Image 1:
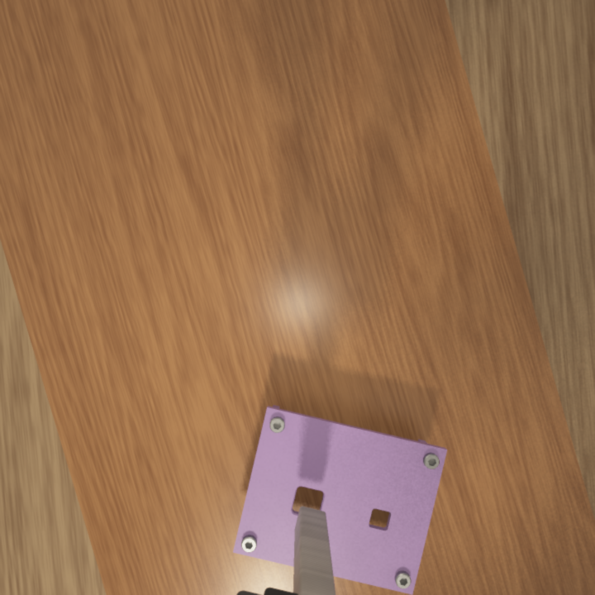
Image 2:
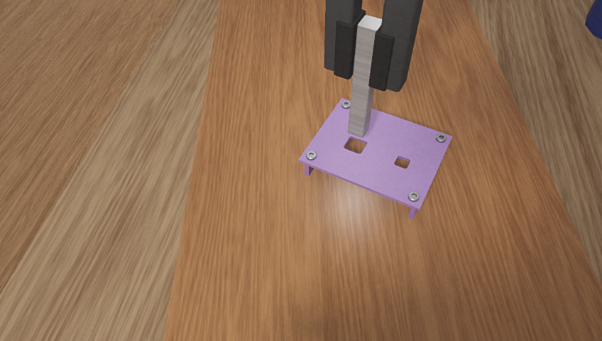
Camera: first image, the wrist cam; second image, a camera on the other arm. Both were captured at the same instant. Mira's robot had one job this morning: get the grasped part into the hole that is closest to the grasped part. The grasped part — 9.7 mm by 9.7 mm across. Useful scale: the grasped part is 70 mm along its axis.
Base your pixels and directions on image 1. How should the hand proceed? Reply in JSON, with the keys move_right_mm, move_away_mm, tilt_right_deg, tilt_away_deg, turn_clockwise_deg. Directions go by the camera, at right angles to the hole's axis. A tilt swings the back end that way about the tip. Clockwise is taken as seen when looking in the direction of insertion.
{"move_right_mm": -0.5, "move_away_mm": 0.1, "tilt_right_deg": 0, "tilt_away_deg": 0, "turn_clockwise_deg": 0}
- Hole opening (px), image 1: x=308, y=502
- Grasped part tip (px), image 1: x=310, y=521
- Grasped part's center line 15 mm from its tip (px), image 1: x=311, y=550
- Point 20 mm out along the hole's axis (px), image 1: x=309, y=536
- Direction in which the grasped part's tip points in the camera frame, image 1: [0.00, -0.01, 1.00]
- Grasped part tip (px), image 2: x=358, y=130
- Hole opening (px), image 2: x=355, y=144
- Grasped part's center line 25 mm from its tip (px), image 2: x=362, y=97
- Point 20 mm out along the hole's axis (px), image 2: x=358, y=120
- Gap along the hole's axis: 12 mm
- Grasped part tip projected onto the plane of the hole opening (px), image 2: x=356, y=144
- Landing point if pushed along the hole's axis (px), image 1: x=309, y=502
